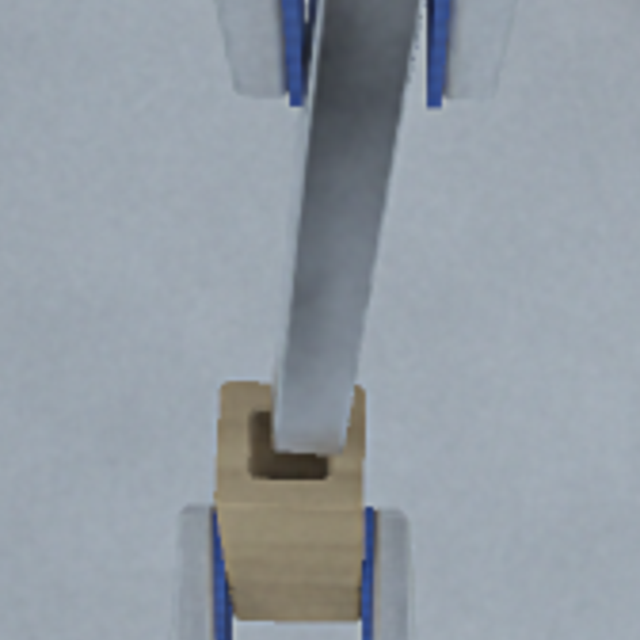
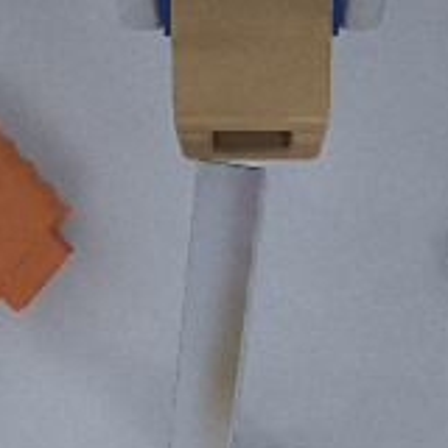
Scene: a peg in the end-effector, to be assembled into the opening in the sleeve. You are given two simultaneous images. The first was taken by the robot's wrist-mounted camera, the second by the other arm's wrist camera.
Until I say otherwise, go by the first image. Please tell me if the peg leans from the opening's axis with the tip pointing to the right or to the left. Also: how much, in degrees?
Left, 8 degrees
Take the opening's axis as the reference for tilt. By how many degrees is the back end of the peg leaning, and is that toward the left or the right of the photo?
8°, toward the right.
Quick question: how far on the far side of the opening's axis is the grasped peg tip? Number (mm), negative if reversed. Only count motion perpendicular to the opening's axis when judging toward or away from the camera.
0
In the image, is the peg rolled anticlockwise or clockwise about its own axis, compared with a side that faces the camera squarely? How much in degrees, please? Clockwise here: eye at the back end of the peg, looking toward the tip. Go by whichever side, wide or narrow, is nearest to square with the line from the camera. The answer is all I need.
Anticlockwise, 8 degrees
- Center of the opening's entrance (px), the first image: (290, 442)
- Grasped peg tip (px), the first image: (306, 424)
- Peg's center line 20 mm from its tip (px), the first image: (327, 274)
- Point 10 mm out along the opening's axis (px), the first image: (286, 375)
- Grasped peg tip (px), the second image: (234, 171)
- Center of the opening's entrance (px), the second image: (251, 142)
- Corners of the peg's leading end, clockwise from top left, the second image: (197, 158), (267, 168), (269, 184), (204, 174)
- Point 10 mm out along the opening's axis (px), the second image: (250, 238)
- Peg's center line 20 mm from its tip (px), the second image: (214, 352)
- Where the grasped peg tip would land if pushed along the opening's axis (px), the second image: (234, 142)
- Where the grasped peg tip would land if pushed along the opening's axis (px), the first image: (307, 443)
